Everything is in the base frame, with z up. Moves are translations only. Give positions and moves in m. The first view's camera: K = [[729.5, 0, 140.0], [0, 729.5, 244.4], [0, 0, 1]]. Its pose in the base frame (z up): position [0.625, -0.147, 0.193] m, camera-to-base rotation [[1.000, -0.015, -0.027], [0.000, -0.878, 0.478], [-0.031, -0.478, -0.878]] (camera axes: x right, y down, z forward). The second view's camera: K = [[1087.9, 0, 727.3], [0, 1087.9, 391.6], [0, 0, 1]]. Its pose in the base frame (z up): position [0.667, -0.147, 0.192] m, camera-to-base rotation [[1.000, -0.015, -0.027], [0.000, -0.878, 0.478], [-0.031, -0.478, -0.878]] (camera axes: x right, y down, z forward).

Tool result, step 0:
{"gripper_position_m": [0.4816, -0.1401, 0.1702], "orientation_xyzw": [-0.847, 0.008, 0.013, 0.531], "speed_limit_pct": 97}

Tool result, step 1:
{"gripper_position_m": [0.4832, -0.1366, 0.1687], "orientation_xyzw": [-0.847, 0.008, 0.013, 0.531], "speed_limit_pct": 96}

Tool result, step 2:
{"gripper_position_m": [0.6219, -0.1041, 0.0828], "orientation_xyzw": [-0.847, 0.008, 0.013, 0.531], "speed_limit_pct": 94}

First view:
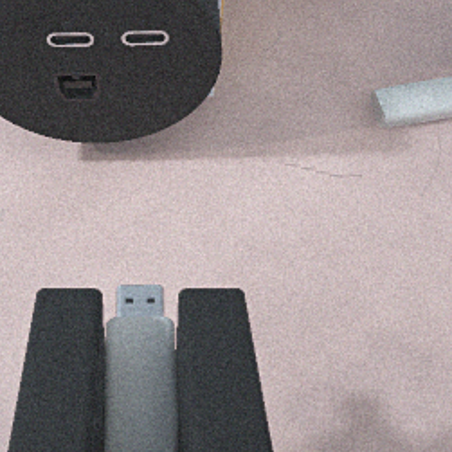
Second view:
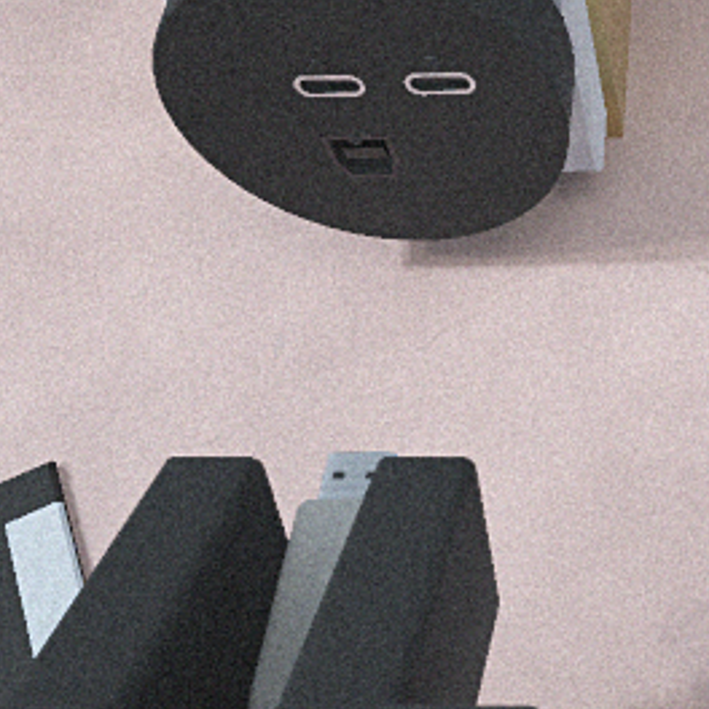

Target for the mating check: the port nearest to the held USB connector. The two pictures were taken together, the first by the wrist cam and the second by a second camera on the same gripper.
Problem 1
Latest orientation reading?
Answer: [-0.847, 0.008, 0.013, 0.531]
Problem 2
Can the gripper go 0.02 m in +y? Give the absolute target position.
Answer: [0.6219, -0.0841, 0.0828]
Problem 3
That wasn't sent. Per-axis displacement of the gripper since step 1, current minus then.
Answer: [0.1387, 0.0325, -0.0859]
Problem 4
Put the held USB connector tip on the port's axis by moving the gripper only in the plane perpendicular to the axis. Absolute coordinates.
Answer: [0.6229, -0.1041, 0.0817]
